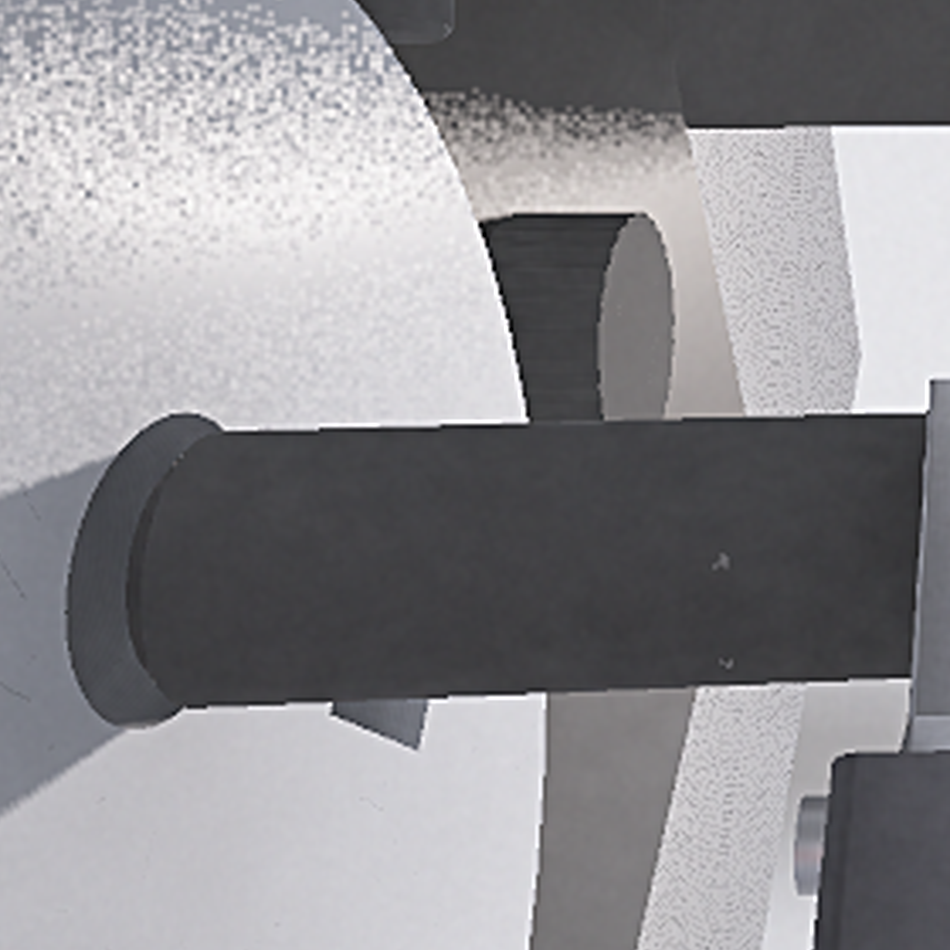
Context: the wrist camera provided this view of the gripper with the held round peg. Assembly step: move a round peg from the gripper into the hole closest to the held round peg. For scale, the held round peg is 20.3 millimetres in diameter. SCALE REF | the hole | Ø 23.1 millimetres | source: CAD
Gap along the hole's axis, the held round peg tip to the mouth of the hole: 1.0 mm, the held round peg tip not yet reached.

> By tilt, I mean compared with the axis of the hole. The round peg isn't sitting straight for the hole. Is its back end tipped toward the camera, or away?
Away

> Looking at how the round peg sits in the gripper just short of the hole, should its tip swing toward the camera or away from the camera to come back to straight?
Its tip should swing 6° away from the camera.

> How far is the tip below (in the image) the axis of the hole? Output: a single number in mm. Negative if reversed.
0

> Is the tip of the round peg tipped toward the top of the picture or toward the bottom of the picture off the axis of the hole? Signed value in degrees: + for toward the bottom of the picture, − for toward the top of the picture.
2

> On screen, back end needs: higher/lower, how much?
Lower, 2°
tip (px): [183, 567]
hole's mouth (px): [170, 566]
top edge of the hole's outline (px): [194, 413]
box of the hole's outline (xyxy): [66, 412, 254, 729]
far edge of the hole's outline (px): [252, 567]
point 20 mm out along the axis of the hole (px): [430, 568]
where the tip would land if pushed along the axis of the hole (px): [170, 567]
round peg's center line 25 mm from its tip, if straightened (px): [509, 569]
